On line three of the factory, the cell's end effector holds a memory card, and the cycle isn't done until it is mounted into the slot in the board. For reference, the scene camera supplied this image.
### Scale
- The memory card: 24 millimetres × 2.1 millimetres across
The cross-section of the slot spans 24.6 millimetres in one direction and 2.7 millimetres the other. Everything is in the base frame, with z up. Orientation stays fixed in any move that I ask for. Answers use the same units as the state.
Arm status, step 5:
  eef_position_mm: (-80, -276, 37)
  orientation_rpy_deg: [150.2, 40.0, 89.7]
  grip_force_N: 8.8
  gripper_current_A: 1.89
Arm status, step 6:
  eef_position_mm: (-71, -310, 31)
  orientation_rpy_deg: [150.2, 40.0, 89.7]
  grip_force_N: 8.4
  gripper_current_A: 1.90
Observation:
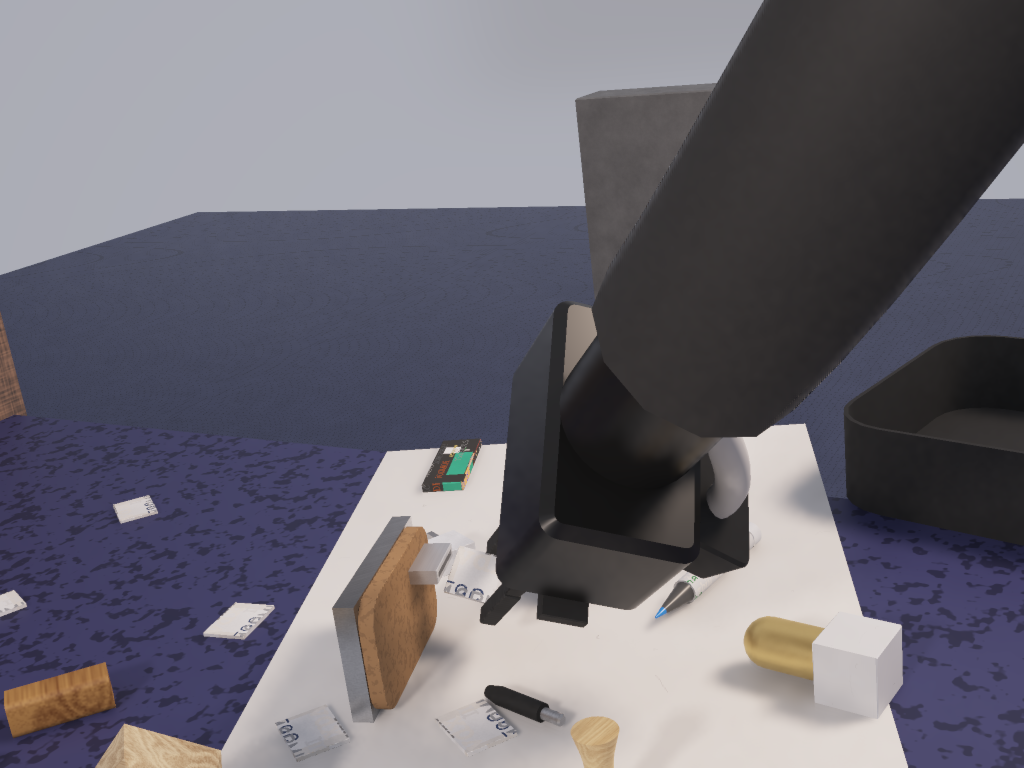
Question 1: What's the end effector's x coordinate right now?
-71 mm

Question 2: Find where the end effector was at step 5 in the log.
(-80, -276, 37)
